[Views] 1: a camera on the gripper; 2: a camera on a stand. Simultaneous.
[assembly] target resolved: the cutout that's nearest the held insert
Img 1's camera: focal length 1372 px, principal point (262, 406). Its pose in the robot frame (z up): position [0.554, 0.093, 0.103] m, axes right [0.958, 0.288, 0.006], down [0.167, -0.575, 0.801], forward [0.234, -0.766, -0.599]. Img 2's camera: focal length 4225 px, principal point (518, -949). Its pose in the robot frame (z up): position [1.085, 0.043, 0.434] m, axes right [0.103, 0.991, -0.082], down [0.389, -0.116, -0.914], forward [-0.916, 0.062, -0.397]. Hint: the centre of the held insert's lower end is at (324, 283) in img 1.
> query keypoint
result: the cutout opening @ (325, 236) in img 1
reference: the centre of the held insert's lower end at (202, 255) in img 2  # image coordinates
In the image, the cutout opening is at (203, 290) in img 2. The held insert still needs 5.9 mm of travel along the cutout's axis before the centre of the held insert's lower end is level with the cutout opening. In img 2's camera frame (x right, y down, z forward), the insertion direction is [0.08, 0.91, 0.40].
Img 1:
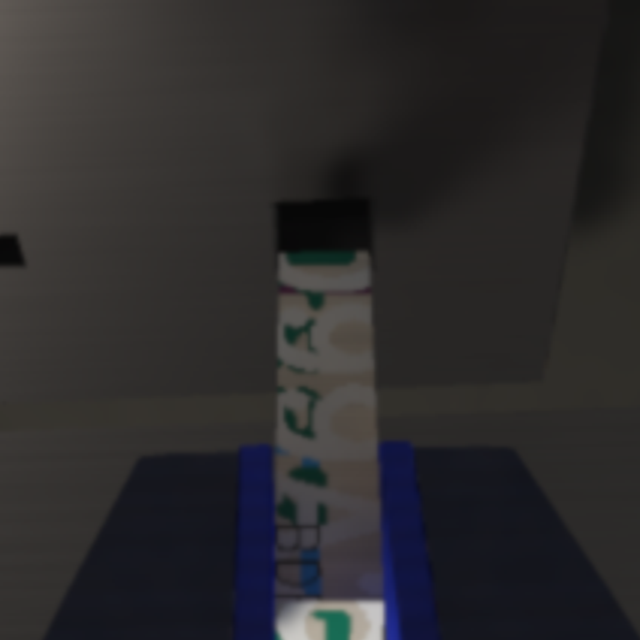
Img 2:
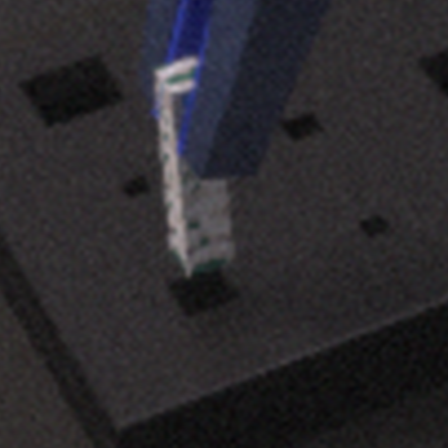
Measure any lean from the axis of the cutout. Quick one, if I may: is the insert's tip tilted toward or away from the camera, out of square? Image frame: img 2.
Toward

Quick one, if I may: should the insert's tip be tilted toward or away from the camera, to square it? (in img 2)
Away

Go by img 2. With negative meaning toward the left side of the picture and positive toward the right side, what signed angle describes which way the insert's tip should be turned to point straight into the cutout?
+2.0°

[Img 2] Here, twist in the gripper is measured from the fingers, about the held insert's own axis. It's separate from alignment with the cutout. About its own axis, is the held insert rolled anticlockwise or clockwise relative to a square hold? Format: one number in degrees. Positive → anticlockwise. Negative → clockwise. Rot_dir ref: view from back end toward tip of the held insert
0.0

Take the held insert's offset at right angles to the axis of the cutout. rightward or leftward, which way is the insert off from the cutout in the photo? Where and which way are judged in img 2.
rightward

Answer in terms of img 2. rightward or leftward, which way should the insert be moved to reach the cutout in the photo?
leftward

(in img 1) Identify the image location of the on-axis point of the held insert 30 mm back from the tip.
(328, 606)

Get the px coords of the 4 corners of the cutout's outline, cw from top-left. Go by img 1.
(275, 204), (373, 200), (372, 267), (279, 271)

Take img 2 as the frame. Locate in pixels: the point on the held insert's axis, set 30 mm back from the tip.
(185, 84)

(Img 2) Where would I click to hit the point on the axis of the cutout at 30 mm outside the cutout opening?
(180, 125)

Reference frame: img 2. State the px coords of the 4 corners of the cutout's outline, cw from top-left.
(168, 284), (218, 265), (239, 296), (188, 315)

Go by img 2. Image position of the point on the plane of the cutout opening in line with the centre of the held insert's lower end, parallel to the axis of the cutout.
(207, 287)

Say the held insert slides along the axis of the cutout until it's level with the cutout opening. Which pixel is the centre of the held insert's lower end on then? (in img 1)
(321, 230)

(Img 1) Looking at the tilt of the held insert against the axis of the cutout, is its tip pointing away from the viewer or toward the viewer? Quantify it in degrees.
Away, 2.4°
